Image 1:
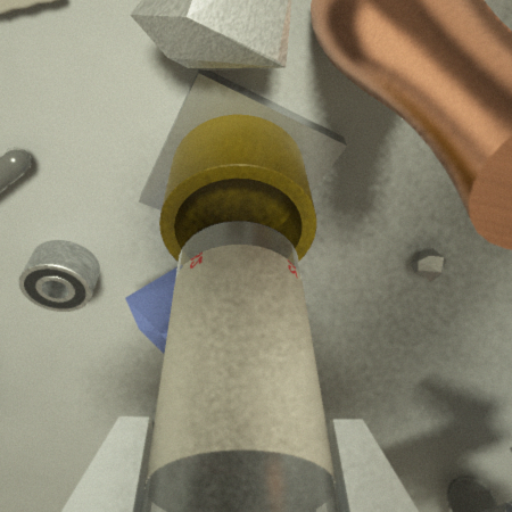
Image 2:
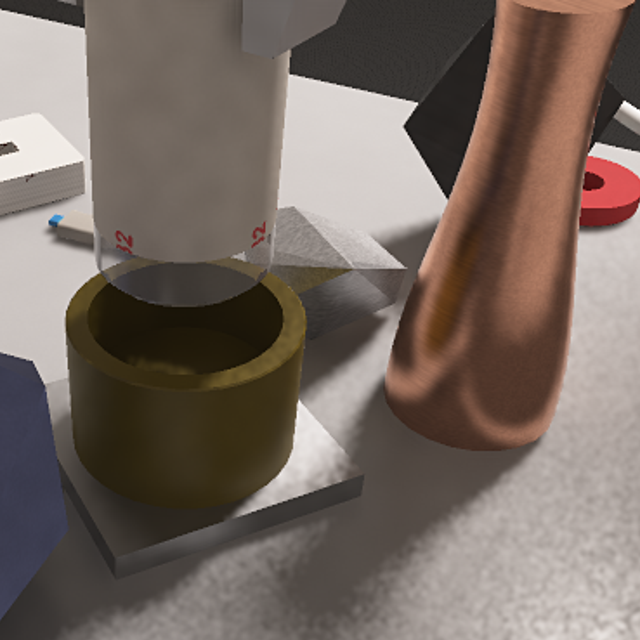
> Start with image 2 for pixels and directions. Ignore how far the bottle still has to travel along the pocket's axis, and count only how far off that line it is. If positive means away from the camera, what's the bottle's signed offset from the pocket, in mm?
-0.7 mm
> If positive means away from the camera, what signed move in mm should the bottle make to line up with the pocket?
+0.7 mm
